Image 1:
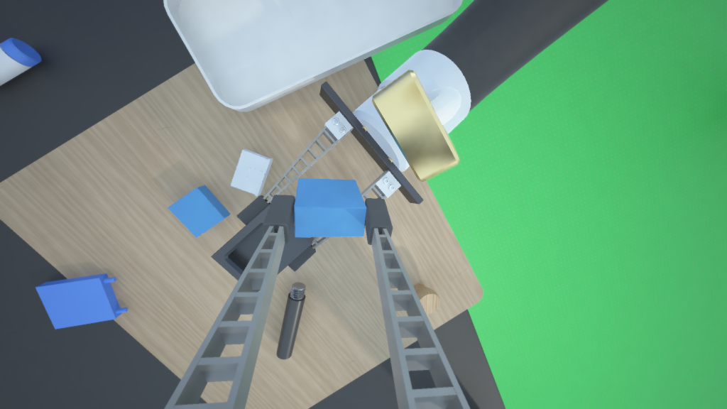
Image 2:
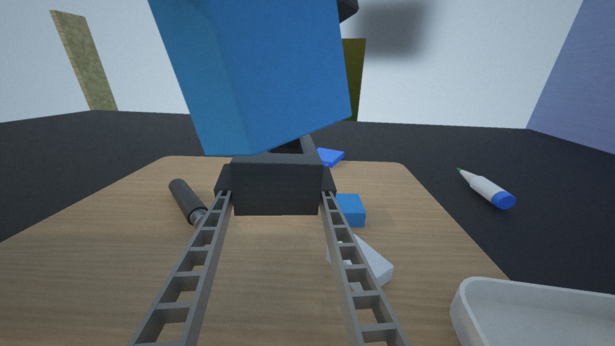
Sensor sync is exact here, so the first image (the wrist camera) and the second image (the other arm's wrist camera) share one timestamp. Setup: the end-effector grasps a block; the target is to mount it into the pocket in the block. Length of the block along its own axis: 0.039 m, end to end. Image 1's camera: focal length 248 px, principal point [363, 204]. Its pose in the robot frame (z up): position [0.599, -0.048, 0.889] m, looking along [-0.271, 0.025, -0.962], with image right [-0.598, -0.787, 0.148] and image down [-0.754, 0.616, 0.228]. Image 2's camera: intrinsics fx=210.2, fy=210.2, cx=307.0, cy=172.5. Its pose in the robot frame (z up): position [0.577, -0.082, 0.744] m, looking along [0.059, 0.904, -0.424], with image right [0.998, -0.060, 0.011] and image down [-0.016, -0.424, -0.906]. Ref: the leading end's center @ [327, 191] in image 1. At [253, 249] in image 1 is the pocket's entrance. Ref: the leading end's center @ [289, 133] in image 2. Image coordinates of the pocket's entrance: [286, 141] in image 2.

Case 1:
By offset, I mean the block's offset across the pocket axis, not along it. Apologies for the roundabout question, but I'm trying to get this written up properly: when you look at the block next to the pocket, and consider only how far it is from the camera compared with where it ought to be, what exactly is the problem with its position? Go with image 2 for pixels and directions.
It's too close to the camera

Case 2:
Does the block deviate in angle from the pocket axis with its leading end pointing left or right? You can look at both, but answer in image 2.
right

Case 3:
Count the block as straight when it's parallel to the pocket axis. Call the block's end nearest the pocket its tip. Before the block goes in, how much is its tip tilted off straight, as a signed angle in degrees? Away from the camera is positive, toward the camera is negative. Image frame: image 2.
-9°

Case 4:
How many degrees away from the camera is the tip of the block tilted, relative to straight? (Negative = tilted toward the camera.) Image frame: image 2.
-9°

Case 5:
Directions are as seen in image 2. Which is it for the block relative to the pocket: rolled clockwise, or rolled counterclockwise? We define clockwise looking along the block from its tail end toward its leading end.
clockwise
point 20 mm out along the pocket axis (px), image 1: [244, 260]
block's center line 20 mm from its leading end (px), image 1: [328, 205]
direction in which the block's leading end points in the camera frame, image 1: [-0.17, -0.45, 0.88]
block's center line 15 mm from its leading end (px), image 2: [273, 67]
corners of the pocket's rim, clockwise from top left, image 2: [272, 132], [299, 133], [304, 152], [269, 151]
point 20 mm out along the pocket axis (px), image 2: [287, 107]
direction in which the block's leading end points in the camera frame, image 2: [0.20, 0.93, 0.32]
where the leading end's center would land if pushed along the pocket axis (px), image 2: [285, 215]
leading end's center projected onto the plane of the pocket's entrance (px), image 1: [327, 187]

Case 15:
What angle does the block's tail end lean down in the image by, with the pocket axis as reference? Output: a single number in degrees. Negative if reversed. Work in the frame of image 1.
17

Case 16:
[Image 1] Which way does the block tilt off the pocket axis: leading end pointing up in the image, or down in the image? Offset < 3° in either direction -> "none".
up
